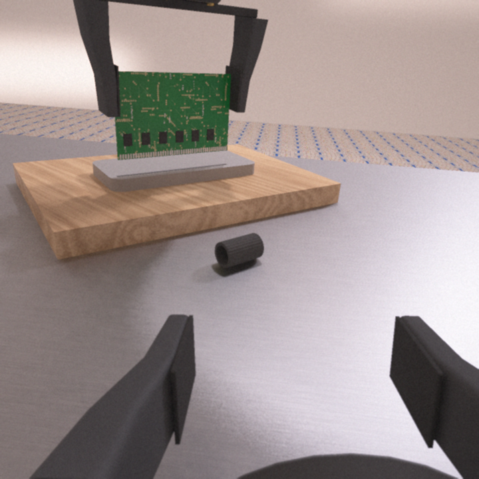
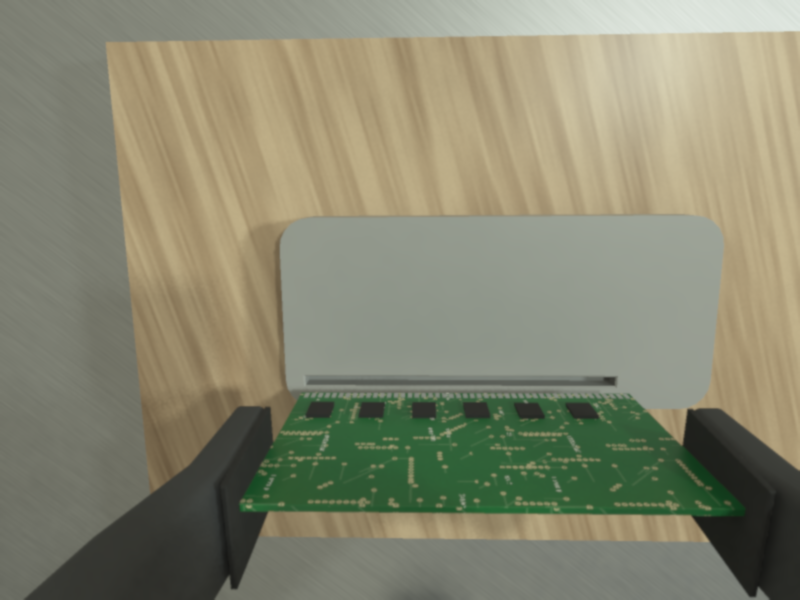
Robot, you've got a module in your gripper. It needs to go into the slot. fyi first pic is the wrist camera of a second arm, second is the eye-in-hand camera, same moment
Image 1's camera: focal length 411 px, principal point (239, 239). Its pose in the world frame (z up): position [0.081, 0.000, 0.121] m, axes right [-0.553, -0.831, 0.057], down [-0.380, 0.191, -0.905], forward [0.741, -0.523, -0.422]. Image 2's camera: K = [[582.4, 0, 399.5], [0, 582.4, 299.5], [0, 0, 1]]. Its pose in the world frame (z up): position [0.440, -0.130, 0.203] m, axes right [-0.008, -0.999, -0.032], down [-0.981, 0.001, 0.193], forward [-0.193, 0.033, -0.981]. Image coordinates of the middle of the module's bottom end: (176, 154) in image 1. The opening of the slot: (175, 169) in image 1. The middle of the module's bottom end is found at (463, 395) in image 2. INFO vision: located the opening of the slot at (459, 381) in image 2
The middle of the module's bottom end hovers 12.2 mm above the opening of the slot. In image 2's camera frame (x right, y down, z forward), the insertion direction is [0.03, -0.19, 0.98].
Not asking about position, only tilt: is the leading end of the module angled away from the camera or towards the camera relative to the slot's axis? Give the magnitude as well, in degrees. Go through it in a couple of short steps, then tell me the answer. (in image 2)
If it were straight, the module would be seen about 21° from end-on
It's seen about 21° from end-on
Its tail end leans 21 - 21 = 0°
Answer: 0°
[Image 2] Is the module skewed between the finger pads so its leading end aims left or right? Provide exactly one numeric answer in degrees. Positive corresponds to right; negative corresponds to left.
0
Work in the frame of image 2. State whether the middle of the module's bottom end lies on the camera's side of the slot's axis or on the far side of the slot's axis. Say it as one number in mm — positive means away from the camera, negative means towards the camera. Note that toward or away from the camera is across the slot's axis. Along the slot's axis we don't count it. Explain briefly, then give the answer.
Image 2: leading end at (463, 395), slot at (459, 381)
Image 1: leading end at (176, 154), slot at (175, 169)
Let g be the gap along the axis, d the offset away from image 2's camera, and s the offset to the right in image 2
s ≈ 0.5 mm
In image 2 it looks 4.2 mm out along the axis: 0.33 g + 0.94 d = 4.2
In image 1 it looks 11.8 mm out along the axis: 0.96 g - 0.21 d + 0.16 s = 11.8
Solving: g = 12.2 mm, d = 0.2 mm
Answer: +0.2
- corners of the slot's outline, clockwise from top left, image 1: (118, 175), (224, 163), (226, 164), (119, 176)
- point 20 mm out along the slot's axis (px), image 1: (175, 145)
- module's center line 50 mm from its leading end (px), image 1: (176, 88)
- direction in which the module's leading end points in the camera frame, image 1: [-0.06, 0.90, 0.42]
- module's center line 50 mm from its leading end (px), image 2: (482, 480)
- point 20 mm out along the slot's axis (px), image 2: (464, 405)
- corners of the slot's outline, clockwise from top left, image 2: (308, 376), (612, 377), (611, 386), (309, 385)
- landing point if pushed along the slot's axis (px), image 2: (461, 381)
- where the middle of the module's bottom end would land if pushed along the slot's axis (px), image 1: (176, 169)
